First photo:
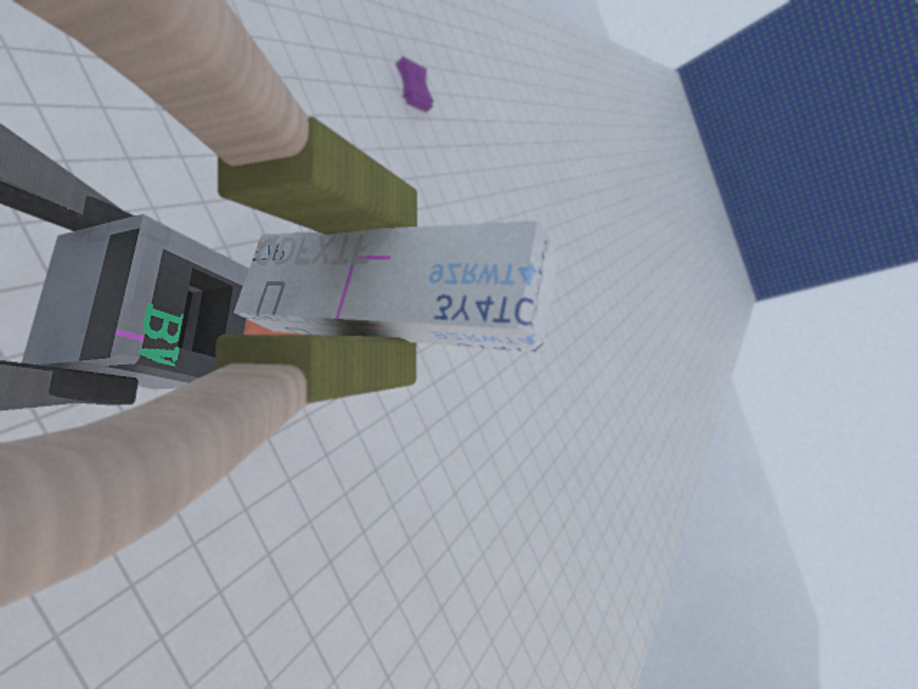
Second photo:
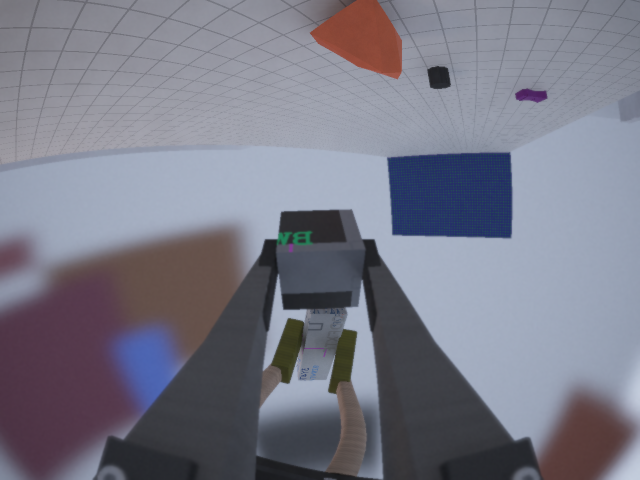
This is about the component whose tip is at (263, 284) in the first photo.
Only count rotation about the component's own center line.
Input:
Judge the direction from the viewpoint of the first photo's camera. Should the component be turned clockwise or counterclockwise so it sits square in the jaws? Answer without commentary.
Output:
counterclockwise
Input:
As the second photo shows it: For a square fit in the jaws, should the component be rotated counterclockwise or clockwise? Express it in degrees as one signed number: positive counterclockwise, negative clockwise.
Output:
-19
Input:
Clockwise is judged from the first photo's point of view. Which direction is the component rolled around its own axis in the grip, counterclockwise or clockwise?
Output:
clockwise
